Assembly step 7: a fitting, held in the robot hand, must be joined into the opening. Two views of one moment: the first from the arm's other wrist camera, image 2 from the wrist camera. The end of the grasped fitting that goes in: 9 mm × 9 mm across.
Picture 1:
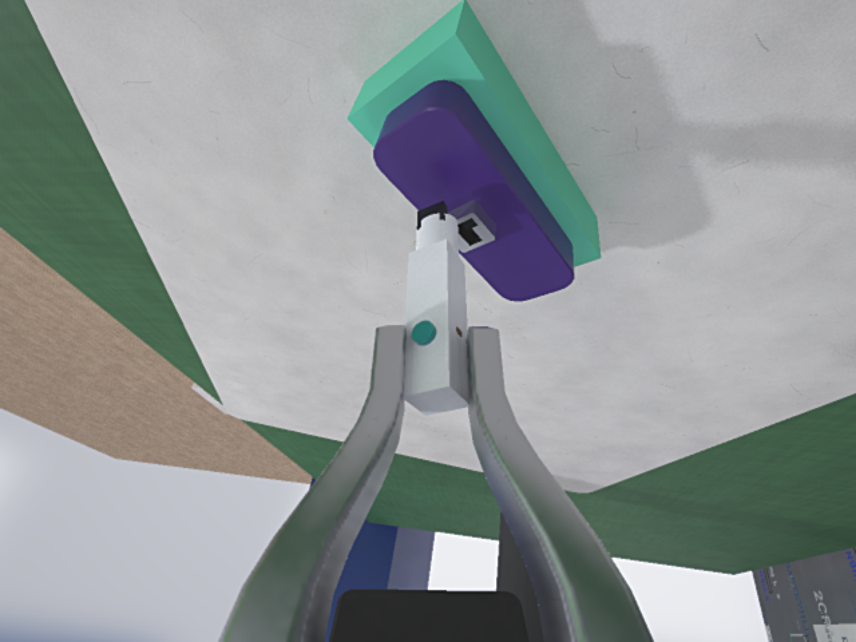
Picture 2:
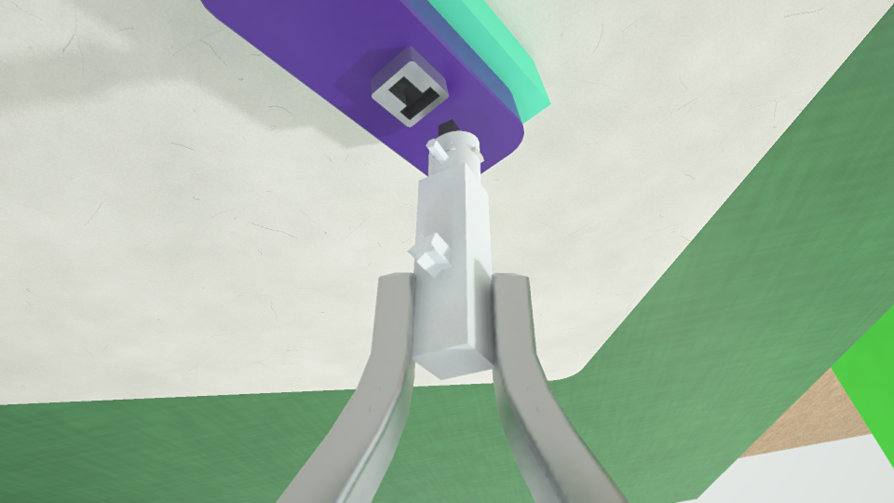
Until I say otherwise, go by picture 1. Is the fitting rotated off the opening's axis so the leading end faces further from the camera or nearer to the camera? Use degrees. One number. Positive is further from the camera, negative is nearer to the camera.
2
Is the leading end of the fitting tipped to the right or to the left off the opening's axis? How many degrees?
Left, 8°
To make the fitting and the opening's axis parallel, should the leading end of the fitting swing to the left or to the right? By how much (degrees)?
Right, 8°
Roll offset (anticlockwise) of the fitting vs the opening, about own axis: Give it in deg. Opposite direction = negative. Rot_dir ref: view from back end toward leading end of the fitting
-11
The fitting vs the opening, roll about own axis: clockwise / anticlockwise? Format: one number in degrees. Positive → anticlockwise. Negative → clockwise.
-11
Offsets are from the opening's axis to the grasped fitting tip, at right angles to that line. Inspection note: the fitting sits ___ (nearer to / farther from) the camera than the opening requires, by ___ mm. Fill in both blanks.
Nearer to, 9.2 mm
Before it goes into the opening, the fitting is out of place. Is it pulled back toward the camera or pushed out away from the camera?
Pulled back
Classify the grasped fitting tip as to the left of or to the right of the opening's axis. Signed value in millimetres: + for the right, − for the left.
-10.9
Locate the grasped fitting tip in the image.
(437, 215)
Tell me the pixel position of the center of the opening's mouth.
(467, 233)
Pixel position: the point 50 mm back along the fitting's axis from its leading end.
(436, 352)
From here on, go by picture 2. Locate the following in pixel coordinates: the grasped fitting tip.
(454, 133)
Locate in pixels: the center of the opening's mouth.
(410, 95)
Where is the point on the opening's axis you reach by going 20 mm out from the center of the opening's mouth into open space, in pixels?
(418, 150)
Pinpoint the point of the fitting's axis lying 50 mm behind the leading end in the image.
(453, 302)
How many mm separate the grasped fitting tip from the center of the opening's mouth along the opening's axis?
3.5 mm
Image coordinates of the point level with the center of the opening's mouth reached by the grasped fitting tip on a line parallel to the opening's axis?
(452, 124)
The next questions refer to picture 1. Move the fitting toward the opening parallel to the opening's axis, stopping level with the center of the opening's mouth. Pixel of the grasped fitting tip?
(438, 207)
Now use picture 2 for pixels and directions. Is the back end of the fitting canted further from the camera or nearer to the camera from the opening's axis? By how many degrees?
0°
